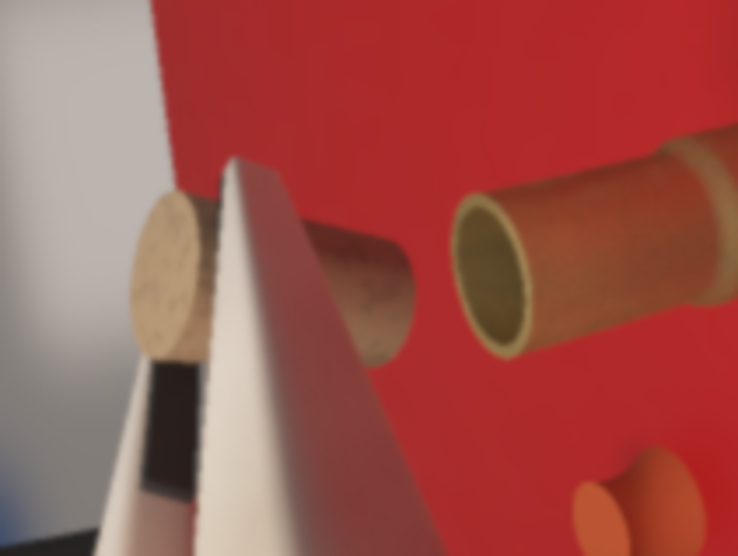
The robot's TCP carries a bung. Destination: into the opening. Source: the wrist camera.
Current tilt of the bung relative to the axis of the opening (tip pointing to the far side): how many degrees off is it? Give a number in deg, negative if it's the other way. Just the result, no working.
17
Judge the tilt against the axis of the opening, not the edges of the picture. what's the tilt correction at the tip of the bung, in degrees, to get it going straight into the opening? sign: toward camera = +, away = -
+17°
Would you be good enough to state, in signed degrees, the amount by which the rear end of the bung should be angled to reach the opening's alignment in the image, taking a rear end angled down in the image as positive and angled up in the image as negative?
+16°
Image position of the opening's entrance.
(489,276)
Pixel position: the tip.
(376,302)
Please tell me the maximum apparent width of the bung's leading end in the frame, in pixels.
129 px
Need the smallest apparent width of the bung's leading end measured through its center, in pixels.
73 px
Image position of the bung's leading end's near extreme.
(415,298)
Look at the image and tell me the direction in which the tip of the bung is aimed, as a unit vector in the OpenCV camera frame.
[0.89, 0.20, 0.42]
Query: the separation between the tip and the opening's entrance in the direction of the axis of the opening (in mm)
20.6 mm
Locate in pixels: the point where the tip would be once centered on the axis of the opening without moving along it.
(373,304)
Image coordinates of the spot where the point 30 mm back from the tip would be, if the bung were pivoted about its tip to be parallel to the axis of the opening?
(188,344)
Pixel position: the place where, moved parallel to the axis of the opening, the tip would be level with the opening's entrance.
(493,274)
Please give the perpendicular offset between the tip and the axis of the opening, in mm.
1.5 mm
